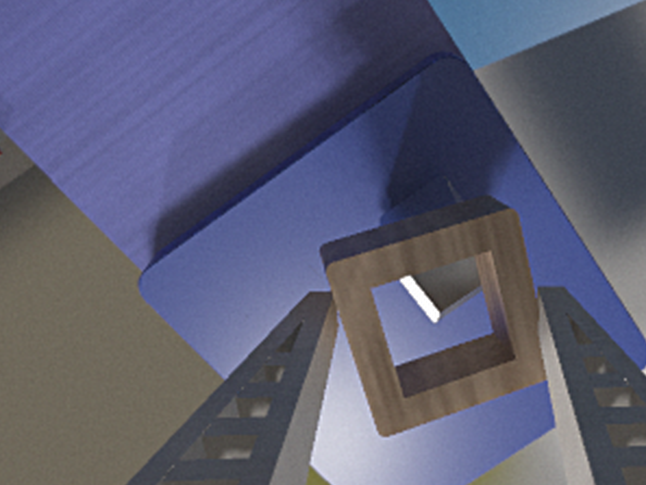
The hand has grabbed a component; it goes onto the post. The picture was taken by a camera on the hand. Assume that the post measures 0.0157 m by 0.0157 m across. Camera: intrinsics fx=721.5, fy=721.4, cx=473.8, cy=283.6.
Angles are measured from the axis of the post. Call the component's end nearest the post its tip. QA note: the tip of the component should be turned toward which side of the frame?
Right

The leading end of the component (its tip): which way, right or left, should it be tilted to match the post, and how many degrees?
Right, 9°

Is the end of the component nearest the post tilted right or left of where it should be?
left

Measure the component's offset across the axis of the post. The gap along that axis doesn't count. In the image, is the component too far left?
Yes

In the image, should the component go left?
No

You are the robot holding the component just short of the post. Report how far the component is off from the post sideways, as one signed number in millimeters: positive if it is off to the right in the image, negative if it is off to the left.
-4 mm

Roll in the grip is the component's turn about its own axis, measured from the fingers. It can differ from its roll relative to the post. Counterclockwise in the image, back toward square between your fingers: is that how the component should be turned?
No

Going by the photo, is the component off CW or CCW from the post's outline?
It's off 21° CW.

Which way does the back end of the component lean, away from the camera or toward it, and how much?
Toward the camera, 4 degrees.

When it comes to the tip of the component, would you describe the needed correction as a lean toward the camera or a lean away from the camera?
Toward

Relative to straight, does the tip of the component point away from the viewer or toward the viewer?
away

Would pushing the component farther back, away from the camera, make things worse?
Yes

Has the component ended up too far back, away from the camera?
Yes

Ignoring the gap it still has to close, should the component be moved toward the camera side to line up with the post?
Yes
